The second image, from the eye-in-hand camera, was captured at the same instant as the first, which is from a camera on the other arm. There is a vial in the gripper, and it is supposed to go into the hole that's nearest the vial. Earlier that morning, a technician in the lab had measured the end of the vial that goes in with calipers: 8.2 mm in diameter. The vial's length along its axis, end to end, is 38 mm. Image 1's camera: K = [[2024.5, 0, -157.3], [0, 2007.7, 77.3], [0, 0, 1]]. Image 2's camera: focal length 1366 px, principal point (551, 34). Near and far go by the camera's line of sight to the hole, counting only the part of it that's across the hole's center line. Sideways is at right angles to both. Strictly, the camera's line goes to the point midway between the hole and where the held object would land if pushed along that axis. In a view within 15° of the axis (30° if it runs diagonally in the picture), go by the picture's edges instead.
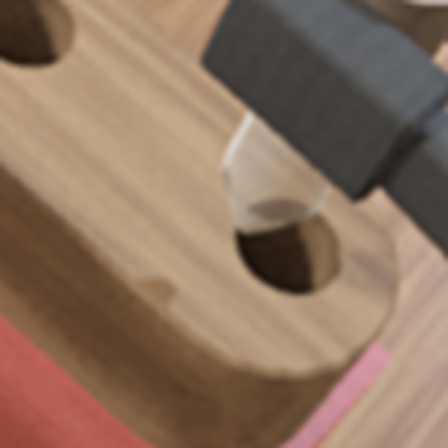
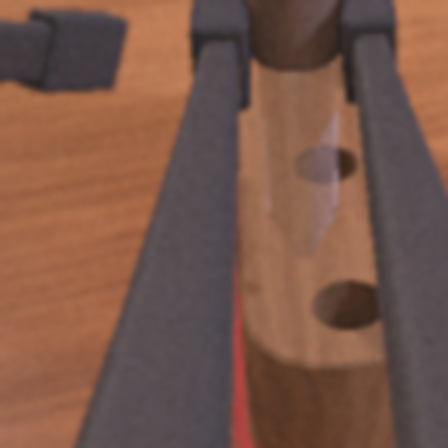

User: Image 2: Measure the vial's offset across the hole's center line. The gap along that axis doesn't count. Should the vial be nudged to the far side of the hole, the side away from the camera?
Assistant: No

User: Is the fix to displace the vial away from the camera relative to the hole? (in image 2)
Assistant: No

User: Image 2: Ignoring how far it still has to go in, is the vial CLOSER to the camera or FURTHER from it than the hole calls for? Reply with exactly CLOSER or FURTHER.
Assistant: FURTHER

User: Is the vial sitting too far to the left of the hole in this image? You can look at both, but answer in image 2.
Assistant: Yes

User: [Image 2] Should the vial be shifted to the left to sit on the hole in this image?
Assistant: No

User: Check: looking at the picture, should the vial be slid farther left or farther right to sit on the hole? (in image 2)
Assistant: Farther right
